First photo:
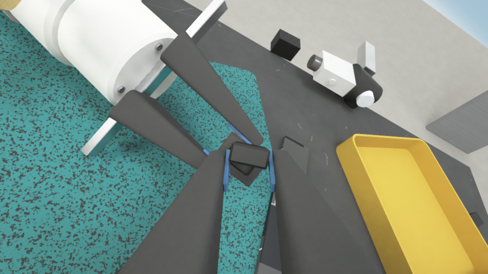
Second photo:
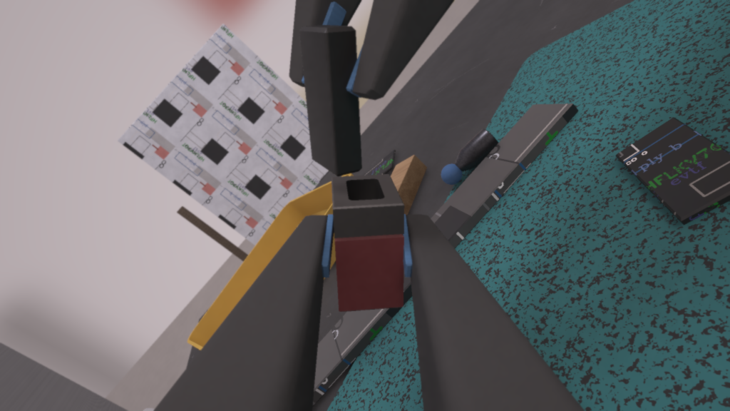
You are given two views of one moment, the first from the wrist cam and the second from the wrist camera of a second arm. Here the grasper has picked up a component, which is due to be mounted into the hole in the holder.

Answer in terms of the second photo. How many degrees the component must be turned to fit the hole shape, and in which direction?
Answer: 25° clockwise
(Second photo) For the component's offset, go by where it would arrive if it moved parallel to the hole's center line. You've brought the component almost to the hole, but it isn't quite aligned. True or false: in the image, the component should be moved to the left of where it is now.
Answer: False
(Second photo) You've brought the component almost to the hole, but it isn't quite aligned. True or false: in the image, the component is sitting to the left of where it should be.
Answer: True
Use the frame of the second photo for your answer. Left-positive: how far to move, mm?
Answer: -7.8 mm
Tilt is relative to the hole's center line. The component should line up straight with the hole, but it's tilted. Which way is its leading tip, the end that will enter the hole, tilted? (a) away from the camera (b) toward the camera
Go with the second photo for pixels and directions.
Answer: a
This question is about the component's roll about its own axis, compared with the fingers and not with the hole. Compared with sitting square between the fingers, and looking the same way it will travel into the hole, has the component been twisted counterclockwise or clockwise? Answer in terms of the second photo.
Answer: clockwise
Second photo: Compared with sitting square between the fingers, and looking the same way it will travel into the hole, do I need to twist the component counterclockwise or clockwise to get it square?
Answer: counterclockwise
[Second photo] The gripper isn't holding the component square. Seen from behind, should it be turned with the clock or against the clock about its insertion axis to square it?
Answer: It should be turned against the clock.
